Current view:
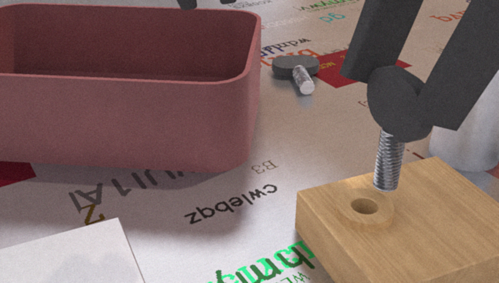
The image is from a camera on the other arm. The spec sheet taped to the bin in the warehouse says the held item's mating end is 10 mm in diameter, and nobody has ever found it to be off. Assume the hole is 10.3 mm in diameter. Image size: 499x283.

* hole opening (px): (364, 205)
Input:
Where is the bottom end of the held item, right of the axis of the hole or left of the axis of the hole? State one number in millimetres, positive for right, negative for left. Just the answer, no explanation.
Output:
6.4
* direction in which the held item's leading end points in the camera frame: [0.00, 0.86, 0.52]
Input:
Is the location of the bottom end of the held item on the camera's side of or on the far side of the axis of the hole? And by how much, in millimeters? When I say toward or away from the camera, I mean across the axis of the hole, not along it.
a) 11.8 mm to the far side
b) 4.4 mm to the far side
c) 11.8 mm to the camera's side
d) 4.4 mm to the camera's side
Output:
a
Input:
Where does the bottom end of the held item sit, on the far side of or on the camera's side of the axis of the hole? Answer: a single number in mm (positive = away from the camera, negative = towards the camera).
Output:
11.8
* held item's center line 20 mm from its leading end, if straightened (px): (392, 142)
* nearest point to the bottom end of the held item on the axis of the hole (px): (365, 199)
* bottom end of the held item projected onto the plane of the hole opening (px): (383, 190)
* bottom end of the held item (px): (384, 185)
